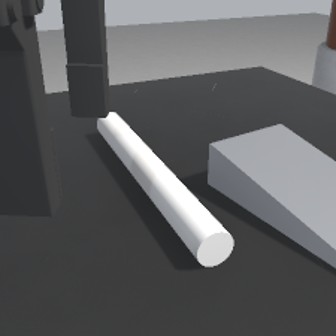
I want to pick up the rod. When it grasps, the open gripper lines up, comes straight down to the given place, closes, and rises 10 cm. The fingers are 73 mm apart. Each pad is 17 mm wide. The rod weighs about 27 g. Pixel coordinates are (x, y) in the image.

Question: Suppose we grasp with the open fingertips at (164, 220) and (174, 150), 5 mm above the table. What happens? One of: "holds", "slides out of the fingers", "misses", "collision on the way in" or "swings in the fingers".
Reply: collision on the way in
